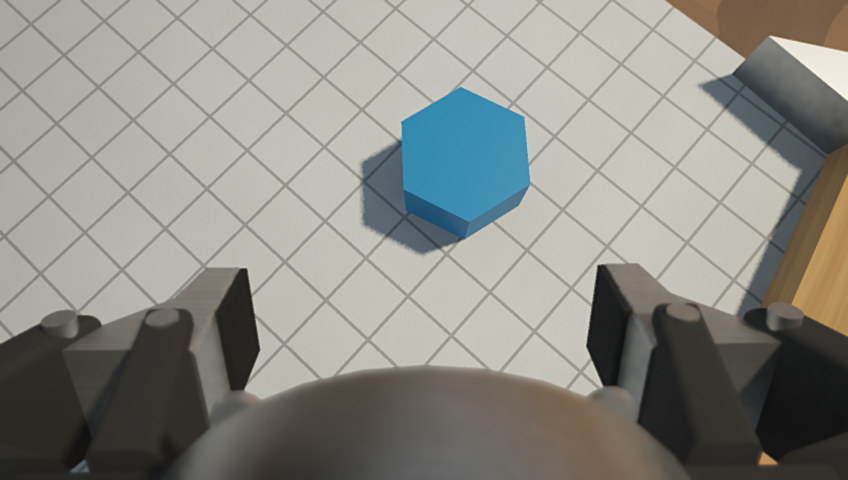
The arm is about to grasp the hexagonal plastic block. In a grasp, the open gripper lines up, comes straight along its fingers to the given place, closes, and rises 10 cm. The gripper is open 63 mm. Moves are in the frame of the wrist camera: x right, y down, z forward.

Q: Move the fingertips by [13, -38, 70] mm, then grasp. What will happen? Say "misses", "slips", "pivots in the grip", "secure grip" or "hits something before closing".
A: secure grip
